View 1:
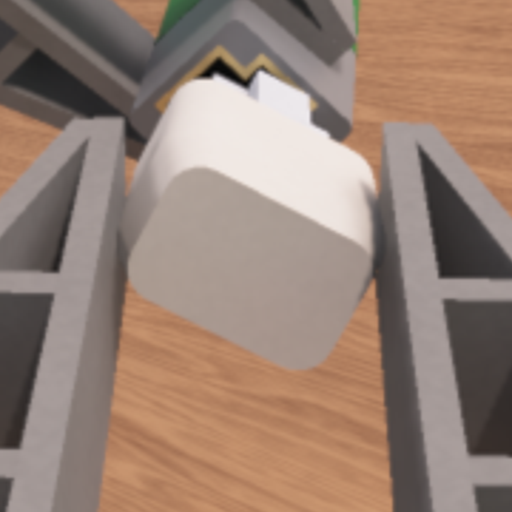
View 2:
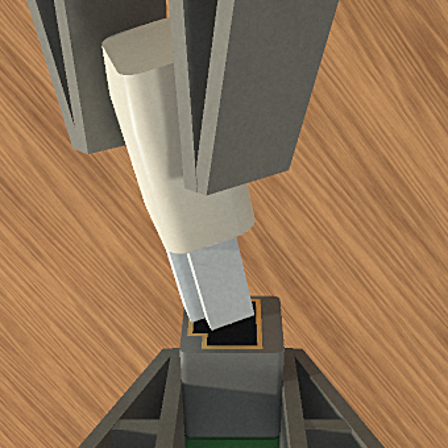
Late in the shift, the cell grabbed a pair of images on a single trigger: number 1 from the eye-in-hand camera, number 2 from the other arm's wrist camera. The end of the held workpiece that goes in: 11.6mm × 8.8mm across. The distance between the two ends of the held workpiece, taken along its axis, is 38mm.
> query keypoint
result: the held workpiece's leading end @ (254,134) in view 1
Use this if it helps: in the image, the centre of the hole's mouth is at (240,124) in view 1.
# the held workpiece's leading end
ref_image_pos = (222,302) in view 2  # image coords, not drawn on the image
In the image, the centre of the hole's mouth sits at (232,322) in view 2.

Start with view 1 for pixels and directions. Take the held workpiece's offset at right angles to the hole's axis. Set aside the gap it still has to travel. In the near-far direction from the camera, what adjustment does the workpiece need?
Move it farther from the camera.
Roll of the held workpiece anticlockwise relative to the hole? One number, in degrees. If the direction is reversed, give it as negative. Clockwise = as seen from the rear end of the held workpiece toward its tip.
+17
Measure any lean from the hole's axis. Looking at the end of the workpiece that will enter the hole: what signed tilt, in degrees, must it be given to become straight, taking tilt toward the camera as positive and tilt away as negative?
13°
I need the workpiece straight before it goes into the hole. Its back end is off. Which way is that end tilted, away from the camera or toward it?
Toward the camera.
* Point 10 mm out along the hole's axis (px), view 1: (230,174)
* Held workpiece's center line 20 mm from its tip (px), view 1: (252,197)
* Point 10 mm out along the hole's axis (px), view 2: (232,263)
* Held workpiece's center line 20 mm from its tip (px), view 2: (189,181)
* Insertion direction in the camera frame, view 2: [0.00, 0.78, 0.62]
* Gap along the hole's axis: 3.1 mm
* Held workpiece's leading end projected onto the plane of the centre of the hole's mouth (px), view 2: (222,319)
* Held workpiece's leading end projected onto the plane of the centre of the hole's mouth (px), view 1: (257,119)
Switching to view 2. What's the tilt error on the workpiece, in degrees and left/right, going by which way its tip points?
11° right
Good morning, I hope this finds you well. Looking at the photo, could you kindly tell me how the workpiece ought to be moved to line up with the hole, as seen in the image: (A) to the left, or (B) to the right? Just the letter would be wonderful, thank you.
B
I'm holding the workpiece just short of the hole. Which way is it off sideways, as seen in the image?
Left.
